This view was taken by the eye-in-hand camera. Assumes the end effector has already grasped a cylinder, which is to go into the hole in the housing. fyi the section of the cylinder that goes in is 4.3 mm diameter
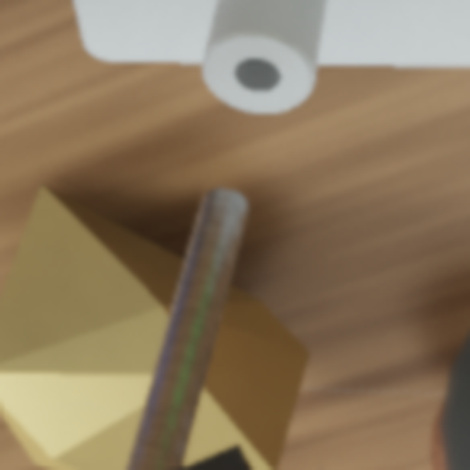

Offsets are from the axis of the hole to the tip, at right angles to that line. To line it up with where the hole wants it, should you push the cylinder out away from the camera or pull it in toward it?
Push out
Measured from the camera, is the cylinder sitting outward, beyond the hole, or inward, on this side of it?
Inward
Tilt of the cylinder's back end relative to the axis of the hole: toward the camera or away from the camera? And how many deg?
away, 2 degrees
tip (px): [226, 202]
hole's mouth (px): [257, 75]
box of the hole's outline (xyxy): [233, 57, 281, 92]
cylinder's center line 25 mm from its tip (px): [160, 444]
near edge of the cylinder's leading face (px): [229, 186]
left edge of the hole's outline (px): [234, 70]
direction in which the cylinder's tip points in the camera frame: [0.18, -0.61, 0.77]
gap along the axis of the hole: 17.0 mm
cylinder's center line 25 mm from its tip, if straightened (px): [177, 441]
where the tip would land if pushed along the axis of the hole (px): [253, 68]
